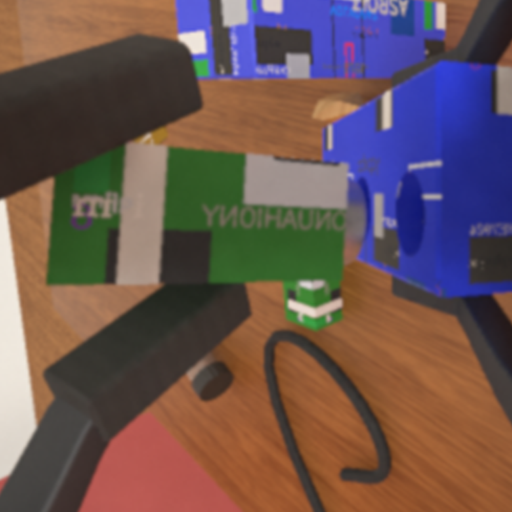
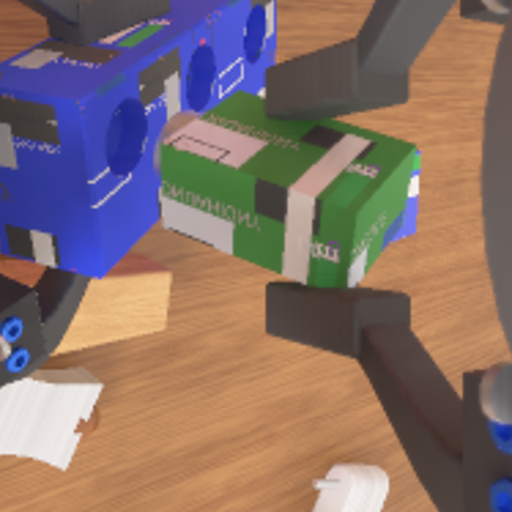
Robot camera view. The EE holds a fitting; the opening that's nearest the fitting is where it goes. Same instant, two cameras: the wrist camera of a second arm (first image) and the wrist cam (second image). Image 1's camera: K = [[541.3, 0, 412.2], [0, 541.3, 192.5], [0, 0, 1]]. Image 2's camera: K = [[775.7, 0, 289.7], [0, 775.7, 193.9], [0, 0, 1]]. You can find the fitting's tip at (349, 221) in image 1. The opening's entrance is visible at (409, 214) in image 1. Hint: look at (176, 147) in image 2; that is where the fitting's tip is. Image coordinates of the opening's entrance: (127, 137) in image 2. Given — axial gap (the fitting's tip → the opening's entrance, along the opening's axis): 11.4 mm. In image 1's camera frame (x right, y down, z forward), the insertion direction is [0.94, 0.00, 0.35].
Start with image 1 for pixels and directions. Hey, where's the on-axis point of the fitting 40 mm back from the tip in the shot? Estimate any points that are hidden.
(73, 210)
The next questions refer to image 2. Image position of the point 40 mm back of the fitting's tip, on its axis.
(373, 216)
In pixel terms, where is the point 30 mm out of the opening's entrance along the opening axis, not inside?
(273, 165)
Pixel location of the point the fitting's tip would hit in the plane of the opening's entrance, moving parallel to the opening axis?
(121, 136)
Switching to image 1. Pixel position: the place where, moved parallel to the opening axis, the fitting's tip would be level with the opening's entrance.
(412, 220)
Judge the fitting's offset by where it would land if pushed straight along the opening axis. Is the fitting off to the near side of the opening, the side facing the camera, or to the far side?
near
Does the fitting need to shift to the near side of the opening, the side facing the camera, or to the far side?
far
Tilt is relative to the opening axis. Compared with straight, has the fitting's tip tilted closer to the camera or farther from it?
Farther from the camera.
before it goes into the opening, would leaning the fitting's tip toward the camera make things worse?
no
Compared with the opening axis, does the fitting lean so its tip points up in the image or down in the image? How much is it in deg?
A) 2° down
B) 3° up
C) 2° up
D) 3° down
D
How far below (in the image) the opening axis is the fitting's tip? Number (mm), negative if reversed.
1.1
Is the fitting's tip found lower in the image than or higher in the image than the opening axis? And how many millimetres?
Lower, 1.1 mm
